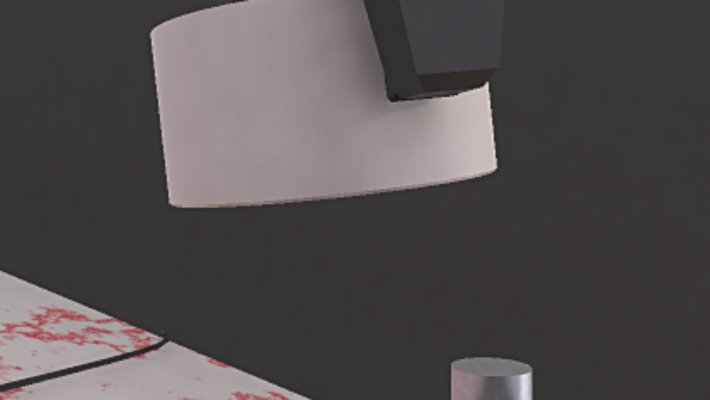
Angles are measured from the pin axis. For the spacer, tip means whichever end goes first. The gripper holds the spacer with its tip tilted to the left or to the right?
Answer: The tip is tilted to the right.
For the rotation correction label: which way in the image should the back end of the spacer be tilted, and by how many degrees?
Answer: Right, 6°
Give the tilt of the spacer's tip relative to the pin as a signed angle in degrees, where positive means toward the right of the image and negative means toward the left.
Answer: +6°
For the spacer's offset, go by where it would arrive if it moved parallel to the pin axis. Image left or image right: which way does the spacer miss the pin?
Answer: Image left
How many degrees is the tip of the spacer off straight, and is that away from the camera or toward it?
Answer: 4°, away from the camera
